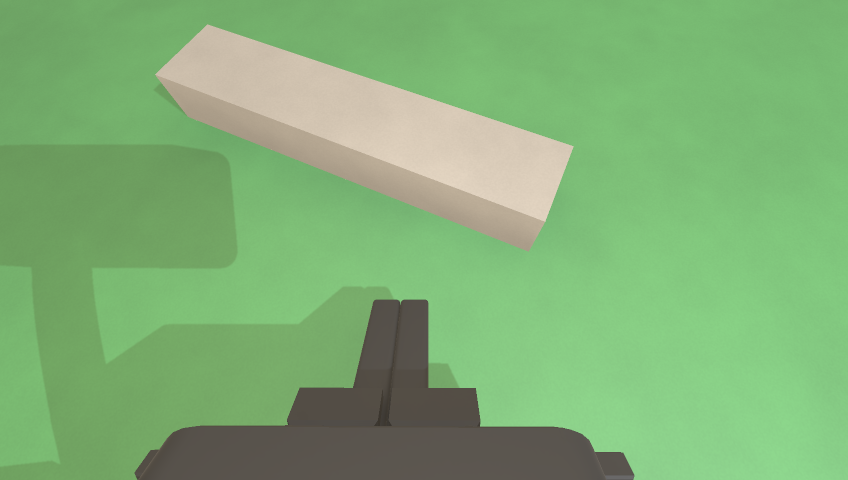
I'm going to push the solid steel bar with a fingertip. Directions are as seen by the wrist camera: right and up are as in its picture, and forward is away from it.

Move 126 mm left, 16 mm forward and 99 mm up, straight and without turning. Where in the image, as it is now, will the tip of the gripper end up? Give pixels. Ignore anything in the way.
(75, 56)

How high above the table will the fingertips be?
46 mm

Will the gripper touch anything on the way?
No

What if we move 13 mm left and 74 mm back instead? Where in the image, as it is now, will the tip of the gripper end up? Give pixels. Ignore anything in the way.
(290, 427)

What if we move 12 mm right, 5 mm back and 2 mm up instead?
(436, 321)

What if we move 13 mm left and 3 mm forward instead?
(365, 321)
